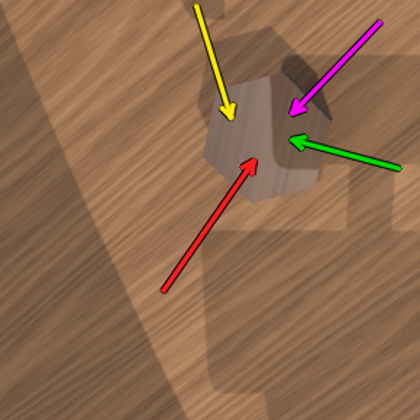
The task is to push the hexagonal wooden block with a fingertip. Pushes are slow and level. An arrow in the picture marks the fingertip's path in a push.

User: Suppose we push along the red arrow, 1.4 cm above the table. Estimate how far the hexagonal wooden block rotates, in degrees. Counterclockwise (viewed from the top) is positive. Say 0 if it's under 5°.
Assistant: 0

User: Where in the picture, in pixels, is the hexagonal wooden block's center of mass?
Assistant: (270, 136)

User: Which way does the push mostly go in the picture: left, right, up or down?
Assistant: up
